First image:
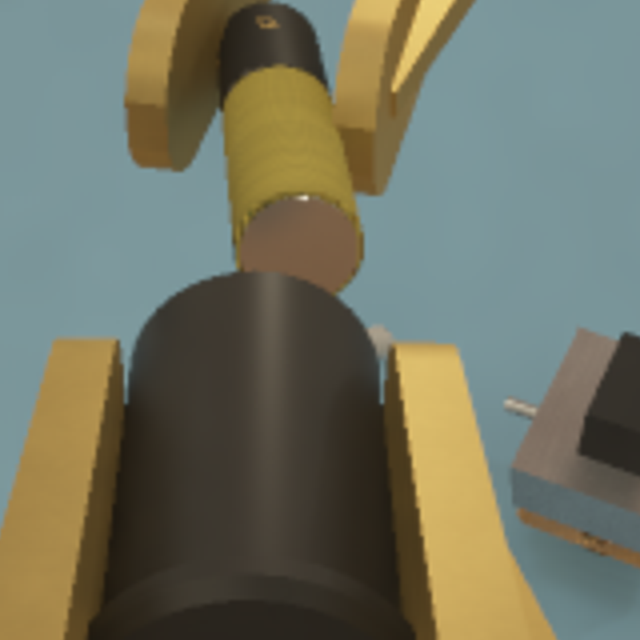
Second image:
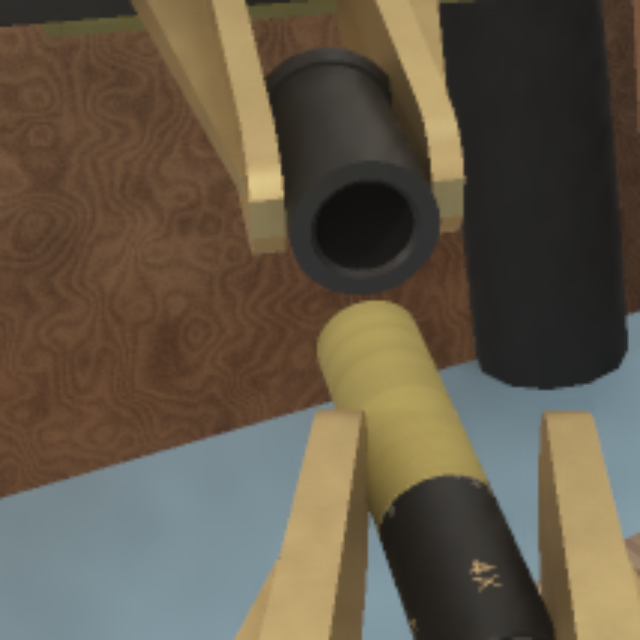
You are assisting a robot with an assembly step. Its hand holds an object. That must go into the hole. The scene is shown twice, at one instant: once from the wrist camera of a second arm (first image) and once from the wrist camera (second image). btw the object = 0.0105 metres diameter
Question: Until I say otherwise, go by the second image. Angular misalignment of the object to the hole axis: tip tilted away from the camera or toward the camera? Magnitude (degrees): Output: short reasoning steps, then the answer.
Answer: Tip at [366, 341]
30 mm back along its center line: [451, 552]
If it were straight, that would be at [430, 539]
The difference has a component of 20.0 px away from the camera
At about 9.02 px/mm, that's 20.0 / 9.02 = 2.2 mm
Its rear end leans asin(2.2 / 30) = 4° that way, so its tip points toward the camera
=> 4° toward
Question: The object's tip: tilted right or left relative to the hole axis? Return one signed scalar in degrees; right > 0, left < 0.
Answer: -2
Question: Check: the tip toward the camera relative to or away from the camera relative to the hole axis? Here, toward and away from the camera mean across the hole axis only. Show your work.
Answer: The second image: tip at [366, 341], hole at [366, 229]
The first image: tip at [299, 251], hole at [254, 377]
Let g be the gap along the axis, d the offset away from the second image's camera, and s the offset to the right in the second image
s ≈ -3.8 mm
In the second image it looks 10.7 mm out along the axis: 0.5 g + 0.86 d + 0.02 s = 10.7
In the first image it looks 10.0 mm out along the axis: 0.58 g - 0.79 d + 0.2 s = 10.0
Solving: g = 19.9 mm, d = 1.0 mm
=> Away
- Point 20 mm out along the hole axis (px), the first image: [256, 230]
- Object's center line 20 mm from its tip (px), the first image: [282, 146]
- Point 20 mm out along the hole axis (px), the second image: [400, 322]
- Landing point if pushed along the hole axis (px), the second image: [336, 246]
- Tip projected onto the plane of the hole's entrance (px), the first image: [303, 399]
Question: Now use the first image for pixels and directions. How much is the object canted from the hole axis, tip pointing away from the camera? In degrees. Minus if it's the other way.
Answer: -3
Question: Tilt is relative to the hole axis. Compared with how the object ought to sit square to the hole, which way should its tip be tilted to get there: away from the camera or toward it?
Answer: Away from the camera
